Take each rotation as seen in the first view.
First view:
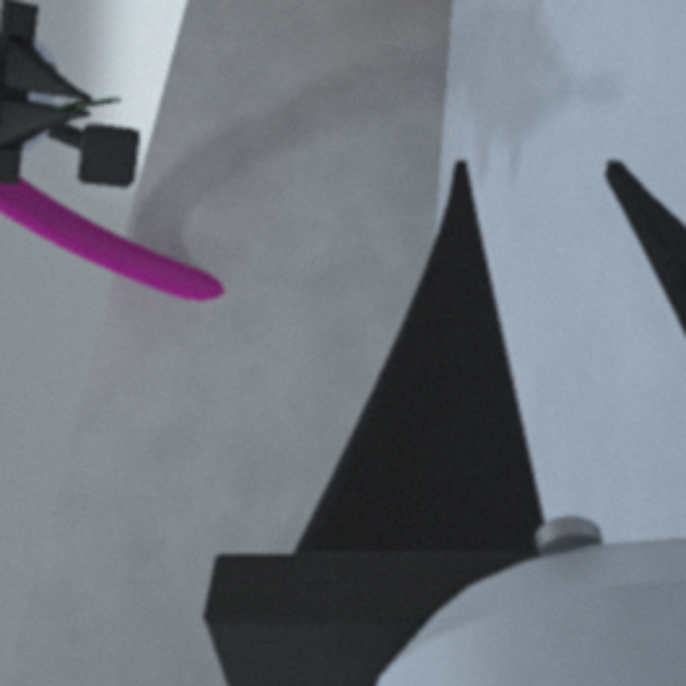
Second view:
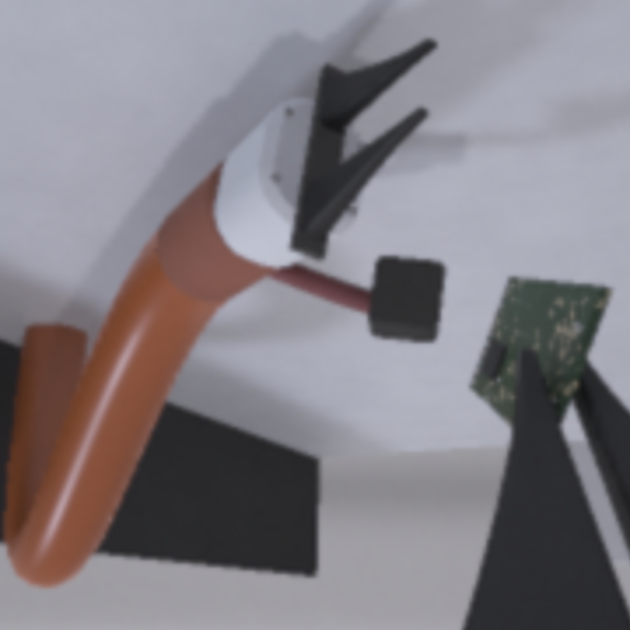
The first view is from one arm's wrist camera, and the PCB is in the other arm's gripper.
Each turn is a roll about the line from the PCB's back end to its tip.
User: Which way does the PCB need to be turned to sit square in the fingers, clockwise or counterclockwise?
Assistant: clockwise
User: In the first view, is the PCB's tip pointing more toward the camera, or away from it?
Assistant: toward
